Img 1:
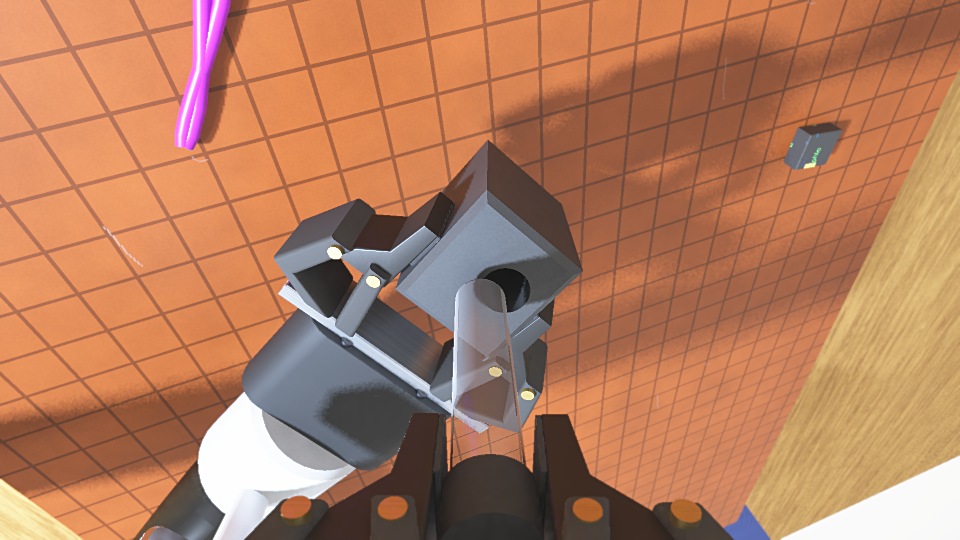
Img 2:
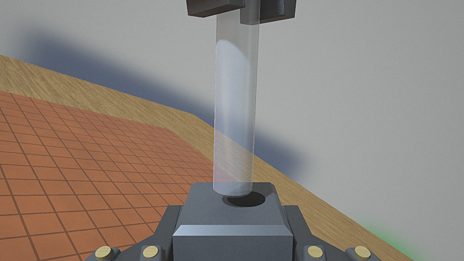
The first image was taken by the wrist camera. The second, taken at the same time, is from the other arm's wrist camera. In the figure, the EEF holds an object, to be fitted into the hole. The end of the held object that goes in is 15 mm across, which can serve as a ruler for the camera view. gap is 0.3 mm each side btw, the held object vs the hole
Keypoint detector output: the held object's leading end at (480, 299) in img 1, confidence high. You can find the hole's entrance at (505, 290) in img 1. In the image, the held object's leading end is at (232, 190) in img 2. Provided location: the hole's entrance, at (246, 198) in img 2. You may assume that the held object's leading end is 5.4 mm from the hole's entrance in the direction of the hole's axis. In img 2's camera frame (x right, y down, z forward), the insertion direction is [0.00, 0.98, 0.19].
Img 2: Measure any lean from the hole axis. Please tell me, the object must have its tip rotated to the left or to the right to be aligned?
To the right.

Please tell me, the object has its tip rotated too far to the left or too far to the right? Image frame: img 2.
Too far to the left.

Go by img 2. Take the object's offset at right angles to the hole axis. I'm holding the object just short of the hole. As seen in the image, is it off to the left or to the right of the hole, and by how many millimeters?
To the left, 5.5 mm

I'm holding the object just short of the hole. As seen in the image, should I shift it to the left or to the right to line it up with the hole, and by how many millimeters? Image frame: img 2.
To the right, 5.5 mm

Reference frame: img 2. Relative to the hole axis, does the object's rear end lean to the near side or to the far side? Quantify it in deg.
Far side, 1 degree

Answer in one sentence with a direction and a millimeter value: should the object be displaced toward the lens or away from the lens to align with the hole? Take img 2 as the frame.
It should be displaced 5.2 mm away from the lens.

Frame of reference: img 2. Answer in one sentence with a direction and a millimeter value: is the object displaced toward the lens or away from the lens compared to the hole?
It is displaced 5.2 mm toward the lens.

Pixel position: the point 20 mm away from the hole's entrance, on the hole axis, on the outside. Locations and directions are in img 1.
(506, 324)

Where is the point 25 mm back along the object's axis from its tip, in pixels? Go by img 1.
(482, 345)

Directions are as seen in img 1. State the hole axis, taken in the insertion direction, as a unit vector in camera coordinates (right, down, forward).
[0.02, -0.43, 0.90]

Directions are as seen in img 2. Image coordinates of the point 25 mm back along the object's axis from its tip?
(234, 126)

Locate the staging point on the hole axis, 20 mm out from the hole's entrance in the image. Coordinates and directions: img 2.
(246, 150)

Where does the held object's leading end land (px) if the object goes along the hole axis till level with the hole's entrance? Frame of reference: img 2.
(232, 203)

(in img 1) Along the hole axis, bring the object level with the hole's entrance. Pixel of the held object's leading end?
(480, 291)

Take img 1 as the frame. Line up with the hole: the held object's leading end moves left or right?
Right

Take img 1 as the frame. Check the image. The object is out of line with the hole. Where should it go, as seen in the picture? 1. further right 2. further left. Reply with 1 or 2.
1
